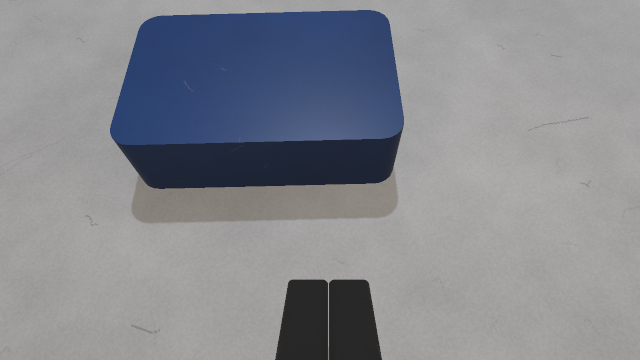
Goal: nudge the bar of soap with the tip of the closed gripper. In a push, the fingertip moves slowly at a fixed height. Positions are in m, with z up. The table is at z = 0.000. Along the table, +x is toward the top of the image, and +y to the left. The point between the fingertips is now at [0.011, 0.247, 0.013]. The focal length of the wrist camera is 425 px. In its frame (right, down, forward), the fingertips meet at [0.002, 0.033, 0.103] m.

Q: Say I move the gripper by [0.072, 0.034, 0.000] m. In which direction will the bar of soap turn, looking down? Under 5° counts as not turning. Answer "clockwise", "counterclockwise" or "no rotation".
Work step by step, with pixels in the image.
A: The push goes from [328, 316] to [223, 94].
In the image, it goes mostly up.
The center of mass is at [265, 97].
The push's line passes left of the center of mass.
Pushing up, left of the center of mass, turns it clockwise.
Answer: clockwise
